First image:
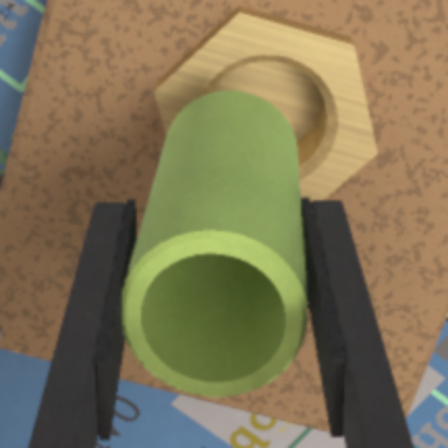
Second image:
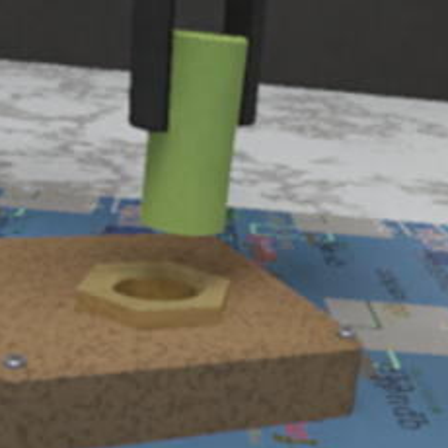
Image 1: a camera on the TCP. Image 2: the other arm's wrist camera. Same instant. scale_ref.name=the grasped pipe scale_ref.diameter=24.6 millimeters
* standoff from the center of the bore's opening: 17.6 mm
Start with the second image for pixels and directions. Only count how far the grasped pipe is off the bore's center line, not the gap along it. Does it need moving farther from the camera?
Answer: No.
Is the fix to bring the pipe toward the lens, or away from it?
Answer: Toward the lens, 3.7 mm.
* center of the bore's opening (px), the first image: (266, 122)
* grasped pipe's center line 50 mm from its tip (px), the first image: (214, 306)
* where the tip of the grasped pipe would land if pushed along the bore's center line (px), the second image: (177, 281)
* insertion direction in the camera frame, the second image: [-0.09, 0.93, 0.35]
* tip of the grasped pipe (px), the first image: (231, 153)
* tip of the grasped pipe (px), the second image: (181, 224)
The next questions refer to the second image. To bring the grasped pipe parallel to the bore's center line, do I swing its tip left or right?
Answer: right
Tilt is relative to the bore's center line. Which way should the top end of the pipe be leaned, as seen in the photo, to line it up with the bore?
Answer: Left
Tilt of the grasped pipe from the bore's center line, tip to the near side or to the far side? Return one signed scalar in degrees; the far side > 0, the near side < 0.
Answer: -1
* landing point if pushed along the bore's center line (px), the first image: (231, 118)
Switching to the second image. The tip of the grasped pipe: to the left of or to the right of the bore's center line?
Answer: right
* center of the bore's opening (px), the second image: (155, 284)
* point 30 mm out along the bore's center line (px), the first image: (272, 188)
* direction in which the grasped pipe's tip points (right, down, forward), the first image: [0.05, -0.26, 0.96]
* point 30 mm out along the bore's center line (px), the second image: (162, 182)
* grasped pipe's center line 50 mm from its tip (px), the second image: (201, 44)
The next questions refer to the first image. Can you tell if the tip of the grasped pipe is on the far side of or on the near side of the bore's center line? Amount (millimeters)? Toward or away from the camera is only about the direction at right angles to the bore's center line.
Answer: near side, 1.3 mm
